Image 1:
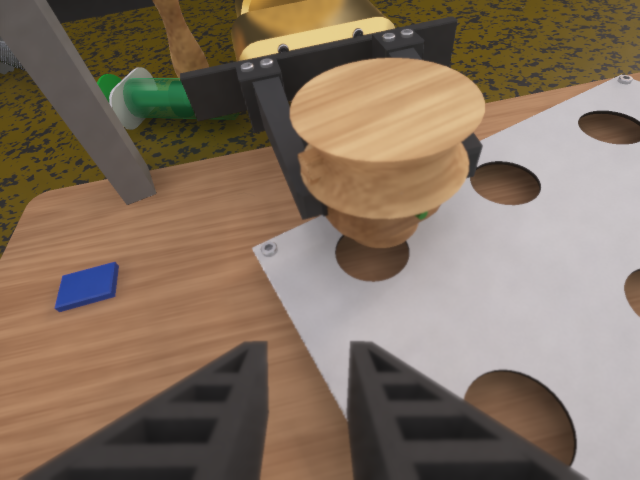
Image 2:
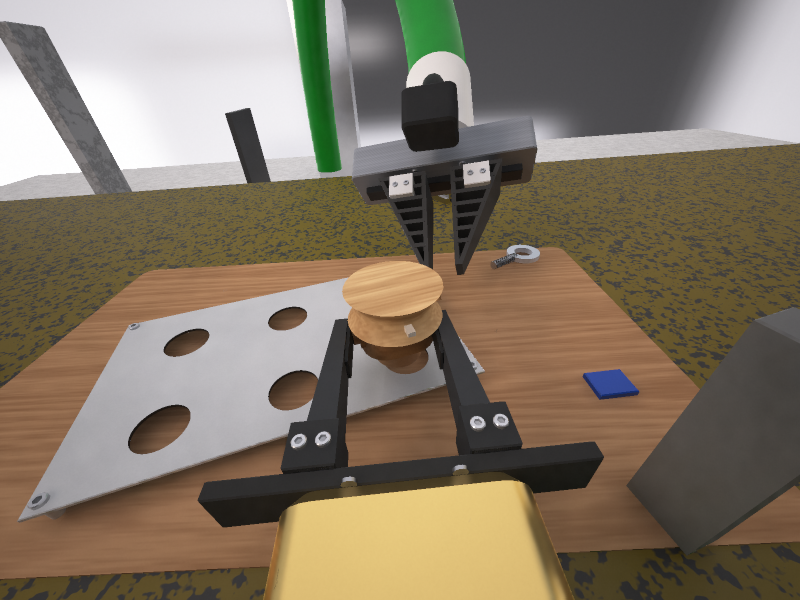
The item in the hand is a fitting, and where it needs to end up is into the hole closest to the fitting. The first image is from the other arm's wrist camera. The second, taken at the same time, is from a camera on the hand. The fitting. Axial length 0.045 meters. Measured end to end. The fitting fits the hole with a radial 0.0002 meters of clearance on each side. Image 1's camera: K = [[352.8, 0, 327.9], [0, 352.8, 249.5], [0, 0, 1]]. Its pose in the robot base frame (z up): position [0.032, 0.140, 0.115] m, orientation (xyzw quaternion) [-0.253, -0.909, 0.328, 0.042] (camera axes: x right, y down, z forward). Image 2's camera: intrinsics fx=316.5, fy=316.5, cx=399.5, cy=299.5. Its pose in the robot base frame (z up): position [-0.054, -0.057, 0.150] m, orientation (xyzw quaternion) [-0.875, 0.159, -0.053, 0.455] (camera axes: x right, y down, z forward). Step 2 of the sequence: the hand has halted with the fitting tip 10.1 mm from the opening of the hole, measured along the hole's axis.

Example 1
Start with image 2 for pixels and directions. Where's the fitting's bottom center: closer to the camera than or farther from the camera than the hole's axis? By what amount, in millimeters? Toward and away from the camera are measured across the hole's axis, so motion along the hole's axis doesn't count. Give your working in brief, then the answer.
Image 2: bottom at (397, 350), hole at (405, 356)
Image 1: bottom at (379, 220), hole at (371, 250)
Let g be the gap along the axis, d the offset away from image 2's camera, and s the offset to the right in image 2
s ≈ -4.4 mm
In image 2 it looks 3.5 mm out along the axis: 0.7 g + 0.72 d + 0.01 s = 3.5
In image 1 it looks 11.0 mm out along the axis: 0.62 g - 0.75 d - 0.24 s = 11.0
Solving: g = 10.1 mm, d = -4.9 mm
Answer: 4.9 mm closer
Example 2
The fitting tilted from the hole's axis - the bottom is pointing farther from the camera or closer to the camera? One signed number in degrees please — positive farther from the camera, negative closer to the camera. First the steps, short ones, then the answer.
If it were straight, the fitting would be seen about 45° from end-on
It's seen about 45° from end-on
Its tail end leans 45 - 45 = 0°
Answer: 0
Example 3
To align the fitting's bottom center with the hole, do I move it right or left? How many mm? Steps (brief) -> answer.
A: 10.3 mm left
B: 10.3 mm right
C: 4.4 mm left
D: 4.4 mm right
Bottom at (397, 350), hole at (405, 356)
Gap along the axis ≈ 10.1 mm
Pushed straight in, it lands at (398, 363)
Its miss has a component of 7.4 px left
Scale that way ≈ 1.68 px/mm
Offset = 7.4 / 1.68 = 4.4 mm
Answer: D
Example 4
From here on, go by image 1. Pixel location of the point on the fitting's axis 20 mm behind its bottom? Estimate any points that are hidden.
(381, 176)
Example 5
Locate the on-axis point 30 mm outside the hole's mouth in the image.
(372, 189)
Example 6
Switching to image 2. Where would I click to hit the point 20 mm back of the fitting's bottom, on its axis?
(395, 324)
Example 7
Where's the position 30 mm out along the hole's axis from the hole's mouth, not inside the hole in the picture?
(403, 317)
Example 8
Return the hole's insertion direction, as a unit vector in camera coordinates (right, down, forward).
[0.05, 0.81, 0.58]
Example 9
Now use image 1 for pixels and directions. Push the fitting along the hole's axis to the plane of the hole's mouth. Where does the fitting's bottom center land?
(379, 238)
